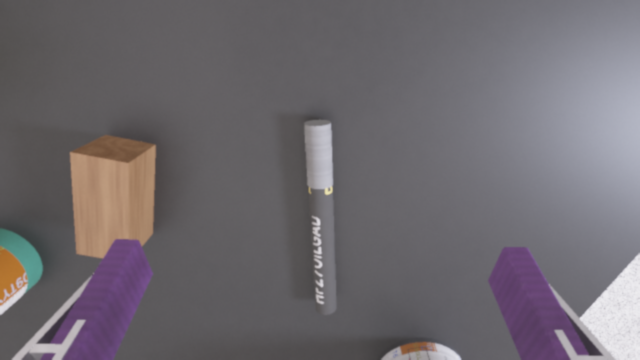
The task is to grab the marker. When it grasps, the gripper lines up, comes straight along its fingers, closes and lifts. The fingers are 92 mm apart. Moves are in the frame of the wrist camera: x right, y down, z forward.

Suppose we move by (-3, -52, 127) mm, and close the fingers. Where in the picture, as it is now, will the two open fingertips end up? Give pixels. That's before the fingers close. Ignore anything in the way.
(240, 128) and (391, 130)

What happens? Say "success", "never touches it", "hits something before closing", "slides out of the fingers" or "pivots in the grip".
success
